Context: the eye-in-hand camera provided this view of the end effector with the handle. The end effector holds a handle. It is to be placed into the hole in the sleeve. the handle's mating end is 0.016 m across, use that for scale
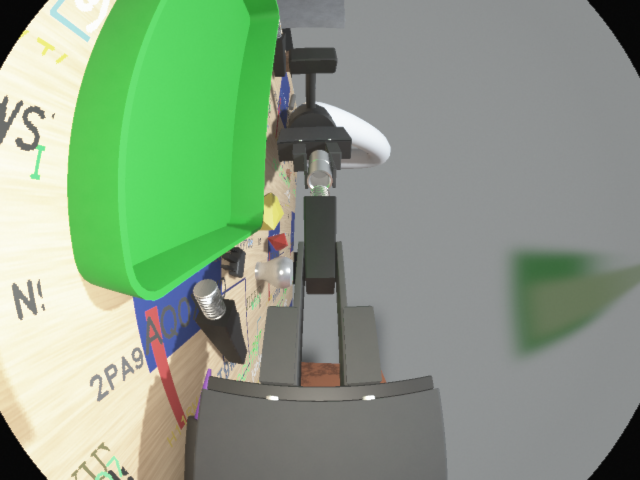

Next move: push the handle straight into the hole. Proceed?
Yes. It's lined up and straight, so push it straight in.
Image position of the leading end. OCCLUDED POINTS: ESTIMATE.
x=319, y=193
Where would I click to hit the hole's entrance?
x=319, y=181
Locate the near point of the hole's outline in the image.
x=319, y=172
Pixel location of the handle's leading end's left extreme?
x=310, y=193
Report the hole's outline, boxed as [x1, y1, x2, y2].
[309, 172, 329, 189]
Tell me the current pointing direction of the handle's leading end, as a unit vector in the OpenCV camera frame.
[0.00, -0.68, 0.73]
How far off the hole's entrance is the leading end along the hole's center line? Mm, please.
20 mm
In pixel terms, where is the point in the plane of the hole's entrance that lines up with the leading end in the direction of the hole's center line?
x=319, y=181
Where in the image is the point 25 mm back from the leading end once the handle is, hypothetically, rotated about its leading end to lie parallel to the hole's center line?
x=320, y=211
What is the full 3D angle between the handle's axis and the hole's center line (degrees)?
0 degrees
